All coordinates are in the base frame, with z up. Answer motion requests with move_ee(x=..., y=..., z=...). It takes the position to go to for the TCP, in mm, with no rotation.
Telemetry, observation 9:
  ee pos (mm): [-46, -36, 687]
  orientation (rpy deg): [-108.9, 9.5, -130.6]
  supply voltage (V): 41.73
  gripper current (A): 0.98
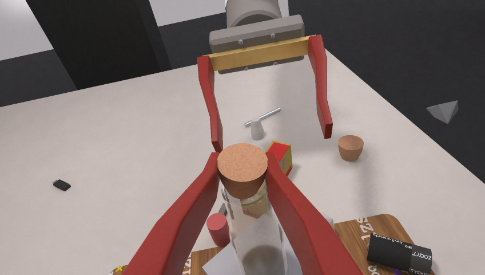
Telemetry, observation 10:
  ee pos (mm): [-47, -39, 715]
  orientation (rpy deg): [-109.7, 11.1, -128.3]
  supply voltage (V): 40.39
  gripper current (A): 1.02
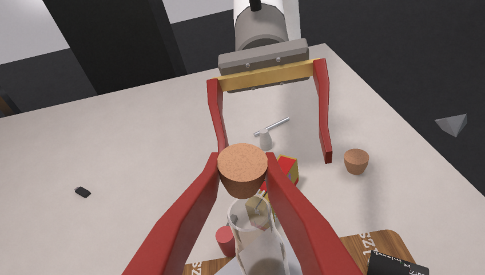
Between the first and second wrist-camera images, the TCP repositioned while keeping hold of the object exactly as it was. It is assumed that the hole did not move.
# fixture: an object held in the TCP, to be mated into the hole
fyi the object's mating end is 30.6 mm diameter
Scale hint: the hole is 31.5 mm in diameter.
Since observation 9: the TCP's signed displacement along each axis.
[-1, -3, 28]

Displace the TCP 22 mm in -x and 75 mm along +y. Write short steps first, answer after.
Now at [-47, -39, 715]
Move by [-22, 75, 0]
x: -47 - 22 = -69
y: -39 + 75 = 36
z: 715 + 0 = 715
So: move_ee(x=-69, y=36, z=715)

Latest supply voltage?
40.39 V
